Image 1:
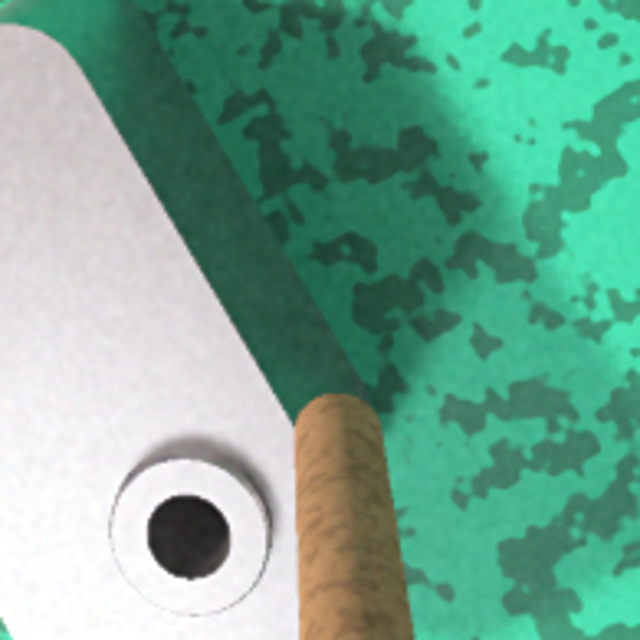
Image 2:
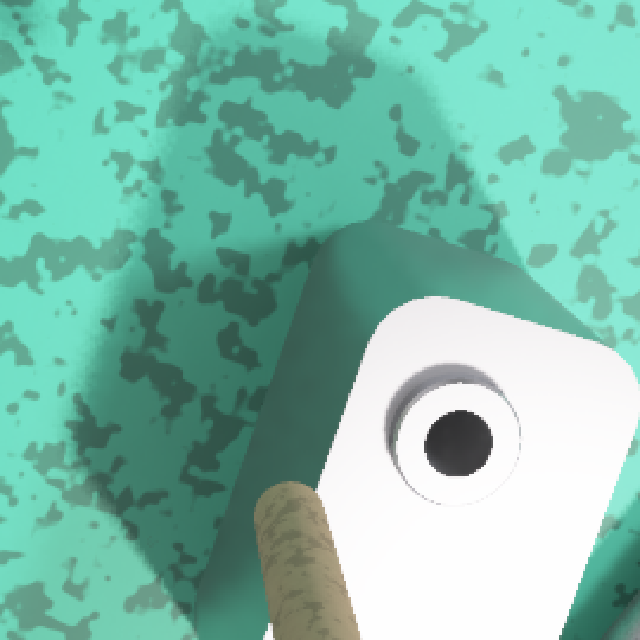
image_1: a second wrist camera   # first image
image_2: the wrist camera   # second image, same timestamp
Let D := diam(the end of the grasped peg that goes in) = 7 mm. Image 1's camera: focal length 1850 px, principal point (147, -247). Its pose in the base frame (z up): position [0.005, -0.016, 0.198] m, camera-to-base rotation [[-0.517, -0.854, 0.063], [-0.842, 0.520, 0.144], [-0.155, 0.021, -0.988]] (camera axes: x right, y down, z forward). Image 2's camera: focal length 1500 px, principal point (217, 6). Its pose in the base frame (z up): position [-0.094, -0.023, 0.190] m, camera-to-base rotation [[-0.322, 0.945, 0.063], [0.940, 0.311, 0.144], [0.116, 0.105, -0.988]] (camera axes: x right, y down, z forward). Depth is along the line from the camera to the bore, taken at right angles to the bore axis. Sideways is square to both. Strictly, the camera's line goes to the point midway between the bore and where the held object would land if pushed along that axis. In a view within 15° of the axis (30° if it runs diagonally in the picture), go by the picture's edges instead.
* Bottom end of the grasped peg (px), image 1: (338, 437)
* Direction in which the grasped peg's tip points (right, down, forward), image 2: [-0.04, -0.06, 1.00]
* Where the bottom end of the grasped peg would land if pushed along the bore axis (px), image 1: (348, 364)
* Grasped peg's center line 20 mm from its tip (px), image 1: (348, 544)
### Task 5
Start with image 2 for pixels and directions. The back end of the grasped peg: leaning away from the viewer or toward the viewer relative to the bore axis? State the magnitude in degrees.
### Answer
Toward, 5°
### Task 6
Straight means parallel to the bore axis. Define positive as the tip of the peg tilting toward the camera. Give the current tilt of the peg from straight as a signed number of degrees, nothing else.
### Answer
-5
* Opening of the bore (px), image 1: (188, 537)
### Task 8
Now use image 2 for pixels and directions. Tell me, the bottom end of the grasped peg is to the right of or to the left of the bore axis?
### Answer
Left
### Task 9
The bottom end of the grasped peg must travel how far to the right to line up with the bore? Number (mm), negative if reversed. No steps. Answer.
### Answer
18.9
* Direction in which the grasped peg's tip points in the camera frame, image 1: [0.07, 0.00, 1.00]
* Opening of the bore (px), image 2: (458, 444)
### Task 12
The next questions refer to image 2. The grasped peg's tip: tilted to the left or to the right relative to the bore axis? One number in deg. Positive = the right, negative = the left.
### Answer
2
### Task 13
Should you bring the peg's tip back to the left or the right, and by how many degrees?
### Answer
The left, 2°
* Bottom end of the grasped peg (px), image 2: (289, 516)
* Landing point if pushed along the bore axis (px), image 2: (264, 448)
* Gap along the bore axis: 16.7 mm
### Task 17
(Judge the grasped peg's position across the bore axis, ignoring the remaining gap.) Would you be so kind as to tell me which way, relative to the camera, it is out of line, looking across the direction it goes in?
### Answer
Toward the camera
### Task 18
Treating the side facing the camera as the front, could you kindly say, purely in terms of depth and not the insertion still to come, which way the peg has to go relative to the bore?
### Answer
Toward the back
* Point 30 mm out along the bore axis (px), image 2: (550, 575)
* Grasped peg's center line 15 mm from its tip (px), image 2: (305, 585)
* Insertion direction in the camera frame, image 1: [0.16, -0.02, 0.99]
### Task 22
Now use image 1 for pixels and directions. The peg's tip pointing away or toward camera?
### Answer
away
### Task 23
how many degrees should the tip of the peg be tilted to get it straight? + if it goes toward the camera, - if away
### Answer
+3°
